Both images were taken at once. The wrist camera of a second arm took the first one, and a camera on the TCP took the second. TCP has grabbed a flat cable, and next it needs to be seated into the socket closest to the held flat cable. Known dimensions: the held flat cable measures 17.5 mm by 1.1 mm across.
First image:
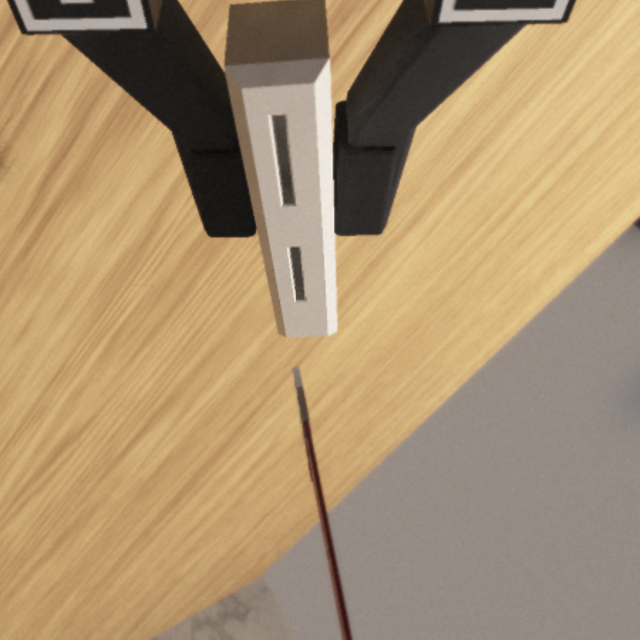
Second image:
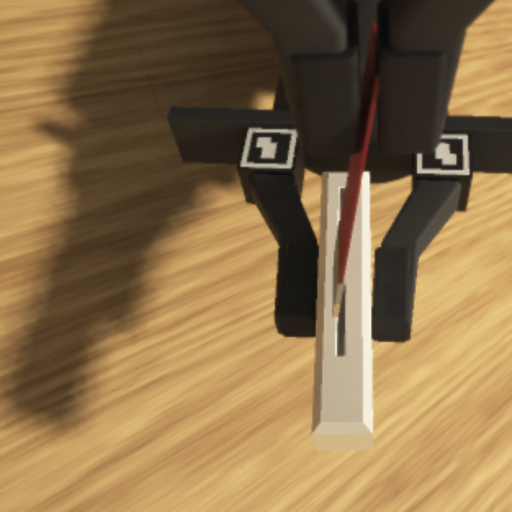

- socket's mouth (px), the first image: (297, 276)
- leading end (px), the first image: (300, 400)
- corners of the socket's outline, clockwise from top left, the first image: (288, 248), (299, 247), (305, 301), (296, 301)
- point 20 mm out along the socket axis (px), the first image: (299, 376)
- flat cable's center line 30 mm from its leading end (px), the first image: (337, 591)
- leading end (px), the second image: (335, 284)
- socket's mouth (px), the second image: (341, 318)
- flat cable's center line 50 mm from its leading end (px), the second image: (371, 76)
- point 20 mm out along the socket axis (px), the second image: (336, 279)
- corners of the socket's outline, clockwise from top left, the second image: (337, 284), (345, 284), (344, 354), (336, 355)
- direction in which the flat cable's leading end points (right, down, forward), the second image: [-0.14, 0.76, 0.63]
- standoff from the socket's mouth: 23.1 mm
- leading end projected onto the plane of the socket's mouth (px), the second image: (340, 329)
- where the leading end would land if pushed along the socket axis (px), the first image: (298, 284)
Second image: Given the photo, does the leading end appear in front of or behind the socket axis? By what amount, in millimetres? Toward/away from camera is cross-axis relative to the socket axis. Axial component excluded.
in front, 2.8 mm
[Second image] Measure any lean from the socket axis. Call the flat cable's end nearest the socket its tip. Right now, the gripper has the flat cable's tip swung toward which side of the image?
Left
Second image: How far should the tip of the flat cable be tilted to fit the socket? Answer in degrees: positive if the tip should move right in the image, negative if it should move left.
+11°
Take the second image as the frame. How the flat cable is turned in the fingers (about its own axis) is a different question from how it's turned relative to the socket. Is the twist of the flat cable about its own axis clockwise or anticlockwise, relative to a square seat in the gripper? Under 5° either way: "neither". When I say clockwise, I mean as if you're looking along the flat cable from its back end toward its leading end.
neither
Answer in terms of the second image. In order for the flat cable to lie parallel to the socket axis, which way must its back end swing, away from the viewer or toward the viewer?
toward
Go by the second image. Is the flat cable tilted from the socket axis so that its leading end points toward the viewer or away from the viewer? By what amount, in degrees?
toward, 13°
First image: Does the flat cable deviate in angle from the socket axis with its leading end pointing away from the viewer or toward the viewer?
away
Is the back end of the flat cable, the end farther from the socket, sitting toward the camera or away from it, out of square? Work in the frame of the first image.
Toward the camera
